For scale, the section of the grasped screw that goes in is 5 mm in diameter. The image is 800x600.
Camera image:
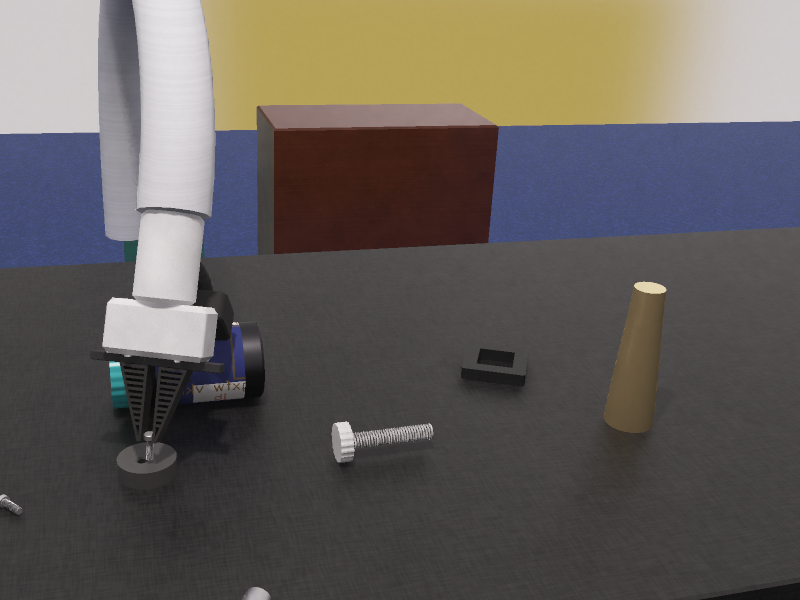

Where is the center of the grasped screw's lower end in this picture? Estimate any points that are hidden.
(149, 459)
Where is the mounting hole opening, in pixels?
(142, 460)
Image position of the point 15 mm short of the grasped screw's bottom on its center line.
(149, 439)
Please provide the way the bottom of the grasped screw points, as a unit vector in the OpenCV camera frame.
[-0.07, 0.94, 0.34]
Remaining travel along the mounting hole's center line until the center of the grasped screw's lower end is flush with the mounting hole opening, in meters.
0.0025 m
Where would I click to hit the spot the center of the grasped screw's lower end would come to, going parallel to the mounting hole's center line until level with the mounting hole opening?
(150, 462)
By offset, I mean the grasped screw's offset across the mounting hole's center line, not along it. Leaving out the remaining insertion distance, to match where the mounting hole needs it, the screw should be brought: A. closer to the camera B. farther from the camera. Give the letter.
B
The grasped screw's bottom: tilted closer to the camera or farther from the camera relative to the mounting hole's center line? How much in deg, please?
Closer, 3 deg
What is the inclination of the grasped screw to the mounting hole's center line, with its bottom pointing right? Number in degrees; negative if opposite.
-2
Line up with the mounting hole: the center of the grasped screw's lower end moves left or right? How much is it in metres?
Left, 0.0052 m
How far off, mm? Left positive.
-5.2 mm
